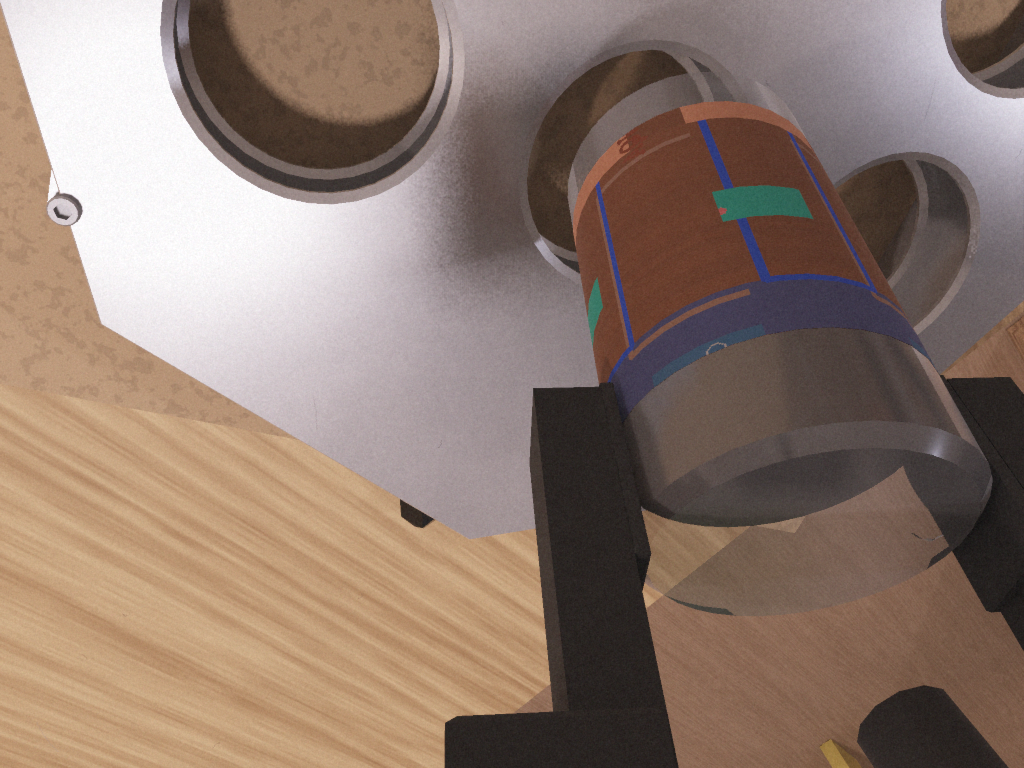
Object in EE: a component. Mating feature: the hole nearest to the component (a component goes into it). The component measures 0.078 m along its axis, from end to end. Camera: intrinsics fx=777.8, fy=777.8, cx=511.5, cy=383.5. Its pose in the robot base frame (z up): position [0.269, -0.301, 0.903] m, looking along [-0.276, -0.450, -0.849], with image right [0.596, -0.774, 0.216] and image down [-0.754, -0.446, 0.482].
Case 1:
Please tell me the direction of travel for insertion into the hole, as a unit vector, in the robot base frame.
[0.00, 0.00, -1.00]
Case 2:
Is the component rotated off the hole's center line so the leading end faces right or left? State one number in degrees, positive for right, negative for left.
+9
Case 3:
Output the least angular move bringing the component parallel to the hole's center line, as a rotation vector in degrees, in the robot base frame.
[-5, 21, 0]
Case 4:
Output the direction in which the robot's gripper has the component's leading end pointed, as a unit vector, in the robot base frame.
[0.35, 0.08, -0.93]
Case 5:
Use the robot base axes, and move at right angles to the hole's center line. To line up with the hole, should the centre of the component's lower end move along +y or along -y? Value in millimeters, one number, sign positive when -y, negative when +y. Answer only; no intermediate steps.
+5.3
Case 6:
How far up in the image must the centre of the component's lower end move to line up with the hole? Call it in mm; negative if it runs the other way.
-6.2
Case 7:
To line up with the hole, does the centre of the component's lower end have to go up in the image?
No
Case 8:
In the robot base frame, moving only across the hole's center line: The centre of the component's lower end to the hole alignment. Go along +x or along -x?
-x
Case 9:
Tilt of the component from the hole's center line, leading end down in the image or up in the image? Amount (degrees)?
Up, 19°
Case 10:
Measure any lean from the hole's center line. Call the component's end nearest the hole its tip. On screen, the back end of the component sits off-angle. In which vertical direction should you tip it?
Up
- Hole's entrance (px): [641, 176]
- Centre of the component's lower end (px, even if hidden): [681, 177]
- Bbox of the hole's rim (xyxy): [528, 50, 748, 284]
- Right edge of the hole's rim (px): [747, 169]
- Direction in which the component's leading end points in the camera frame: [-0.05, -0.75, 0.66]
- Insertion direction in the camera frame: [-0.22, -0.48, 0.85]
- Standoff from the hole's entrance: 24.9 mm
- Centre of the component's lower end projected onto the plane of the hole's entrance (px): [635, 147]
